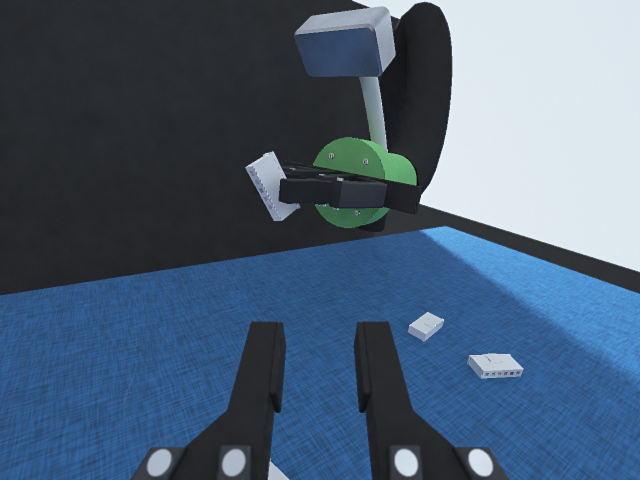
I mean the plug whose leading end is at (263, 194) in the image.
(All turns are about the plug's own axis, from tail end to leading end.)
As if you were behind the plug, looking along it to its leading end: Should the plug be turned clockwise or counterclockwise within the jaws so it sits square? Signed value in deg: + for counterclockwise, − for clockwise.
+18

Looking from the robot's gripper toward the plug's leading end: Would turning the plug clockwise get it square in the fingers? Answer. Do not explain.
no

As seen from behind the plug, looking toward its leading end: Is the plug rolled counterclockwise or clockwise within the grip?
clockwise

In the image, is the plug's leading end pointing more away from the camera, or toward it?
toward
